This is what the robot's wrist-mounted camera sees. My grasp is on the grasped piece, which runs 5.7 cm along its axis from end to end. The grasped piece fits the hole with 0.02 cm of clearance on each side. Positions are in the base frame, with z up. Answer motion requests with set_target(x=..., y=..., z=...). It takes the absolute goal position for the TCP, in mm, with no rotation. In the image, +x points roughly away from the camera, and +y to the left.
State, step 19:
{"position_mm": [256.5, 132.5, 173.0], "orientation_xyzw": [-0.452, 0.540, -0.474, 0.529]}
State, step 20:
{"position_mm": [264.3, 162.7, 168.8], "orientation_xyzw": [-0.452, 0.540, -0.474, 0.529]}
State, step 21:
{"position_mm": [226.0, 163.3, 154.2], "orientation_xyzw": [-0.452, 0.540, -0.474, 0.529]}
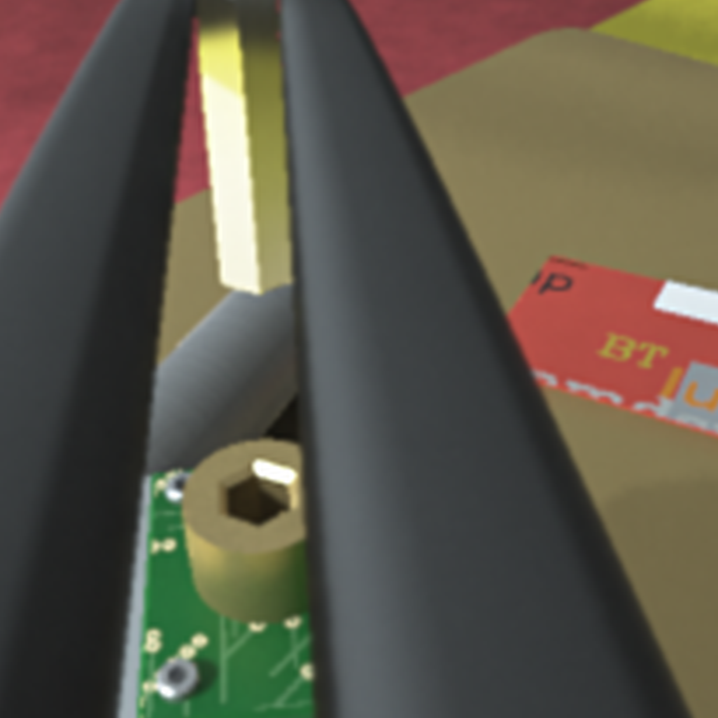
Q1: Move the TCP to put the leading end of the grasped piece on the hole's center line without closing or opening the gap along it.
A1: set_target(x=238.3, y=167.7, z=154.2)
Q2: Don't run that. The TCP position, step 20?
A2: [264.3, 162.7, 168.8]
